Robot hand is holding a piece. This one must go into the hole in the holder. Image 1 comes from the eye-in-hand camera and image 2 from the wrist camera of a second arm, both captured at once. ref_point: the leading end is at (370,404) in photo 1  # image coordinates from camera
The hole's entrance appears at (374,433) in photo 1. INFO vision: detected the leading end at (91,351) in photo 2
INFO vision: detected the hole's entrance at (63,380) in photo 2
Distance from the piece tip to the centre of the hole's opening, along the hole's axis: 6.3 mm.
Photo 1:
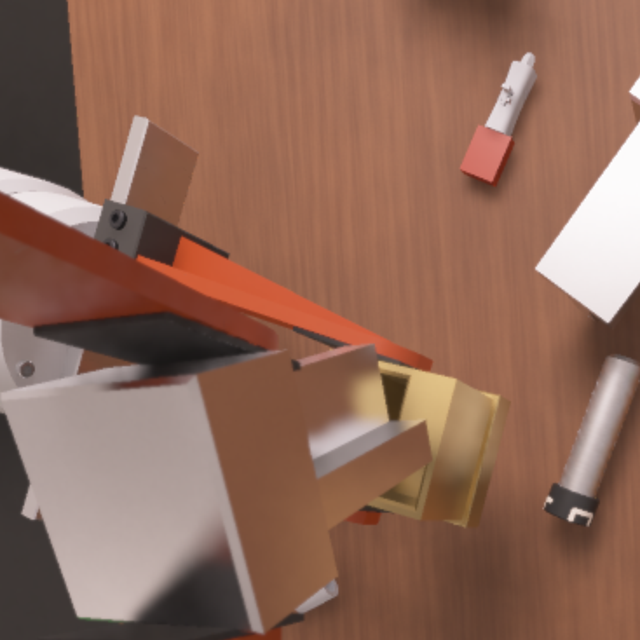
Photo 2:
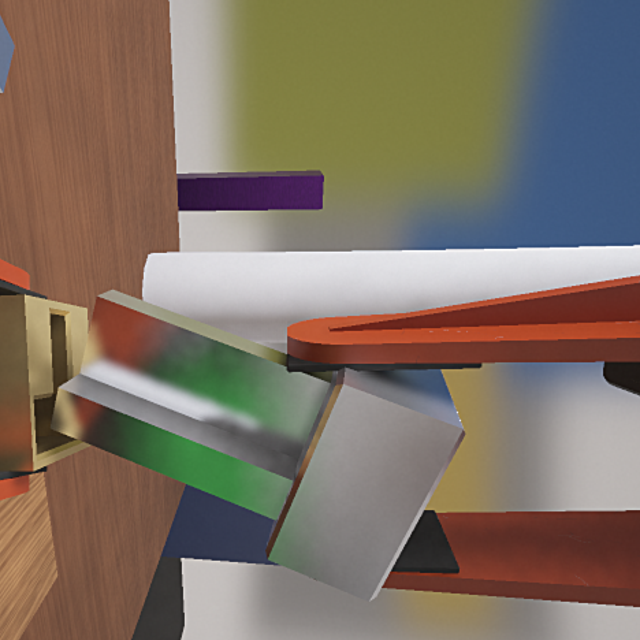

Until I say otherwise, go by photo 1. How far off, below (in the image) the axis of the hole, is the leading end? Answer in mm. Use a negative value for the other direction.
-6
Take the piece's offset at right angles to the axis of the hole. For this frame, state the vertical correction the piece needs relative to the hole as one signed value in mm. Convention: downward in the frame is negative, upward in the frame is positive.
-6 mm
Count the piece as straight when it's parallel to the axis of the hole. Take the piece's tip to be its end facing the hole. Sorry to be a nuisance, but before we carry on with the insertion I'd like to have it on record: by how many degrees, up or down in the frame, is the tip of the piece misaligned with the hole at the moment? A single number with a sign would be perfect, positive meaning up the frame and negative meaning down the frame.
+22°
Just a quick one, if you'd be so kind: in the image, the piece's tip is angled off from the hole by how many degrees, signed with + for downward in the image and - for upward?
-22°
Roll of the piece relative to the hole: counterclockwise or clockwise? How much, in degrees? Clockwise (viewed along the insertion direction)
16° counterclockwise
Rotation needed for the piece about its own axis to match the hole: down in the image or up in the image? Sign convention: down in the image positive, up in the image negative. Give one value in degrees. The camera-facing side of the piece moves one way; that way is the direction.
16
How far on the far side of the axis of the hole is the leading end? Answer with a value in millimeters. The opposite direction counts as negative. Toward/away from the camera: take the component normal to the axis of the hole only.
0
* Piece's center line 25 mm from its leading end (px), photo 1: (306,433)
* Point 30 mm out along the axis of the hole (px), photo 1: (307,416)
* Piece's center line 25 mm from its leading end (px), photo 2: (200,393)
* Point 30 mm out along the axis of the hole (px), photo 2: (201,377)
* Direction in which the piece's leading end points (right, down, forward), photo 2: [-0.92, -0.36, 0.12]
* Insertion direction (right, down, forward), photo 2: [-0.99, 0.01, 0.16]
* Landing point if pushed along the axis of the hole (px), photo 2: (63,352)
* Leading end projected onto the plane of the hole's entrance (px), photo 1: (382,408)
